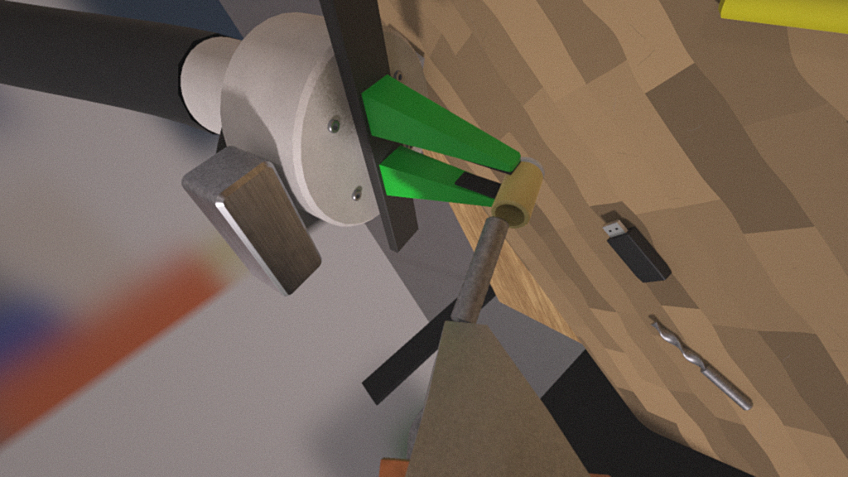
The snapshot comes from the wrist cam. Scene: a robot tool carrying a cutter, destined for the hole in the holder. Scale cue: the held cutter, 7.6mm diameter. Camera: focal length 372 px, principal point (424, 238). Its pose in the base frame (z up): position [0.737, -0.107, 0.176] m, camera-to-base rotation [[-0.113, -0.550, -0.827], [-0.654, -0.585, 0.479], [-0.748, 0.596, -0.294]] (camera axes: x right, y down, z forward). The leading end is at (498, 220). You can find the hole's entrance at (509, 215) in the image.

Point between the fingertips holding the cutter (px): (457, 347)
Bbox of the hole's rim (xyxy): [494, 204, 524, 226]
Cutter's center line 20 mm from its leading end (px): (477, 278)
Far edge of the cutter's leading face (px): (496, 224)
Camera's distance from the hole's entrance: 12.3 cm
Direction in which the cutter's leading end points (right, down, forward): [0.36, -0.89, 0.28]
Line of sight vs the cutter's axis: 67 degrees
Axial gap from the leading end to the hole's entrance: 3.8 mm
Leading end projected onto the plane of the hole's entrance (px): (501, 212)
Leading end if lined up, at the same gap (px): (506, 223)
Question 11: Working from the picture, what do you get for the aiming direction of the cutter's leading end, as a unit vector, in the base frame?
[0.22, 0.41, -0.88]
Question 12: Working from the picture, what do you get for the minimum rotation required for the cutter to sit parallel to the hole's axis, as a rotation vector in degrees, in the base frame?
[1, 17, 8]
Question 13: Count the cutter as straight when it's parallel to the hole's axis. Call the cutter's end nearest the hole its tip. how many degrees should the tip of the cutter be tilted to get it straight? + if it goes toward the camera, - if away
-19°
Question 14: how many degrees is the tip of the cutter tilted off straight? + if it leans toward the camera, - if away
+19°
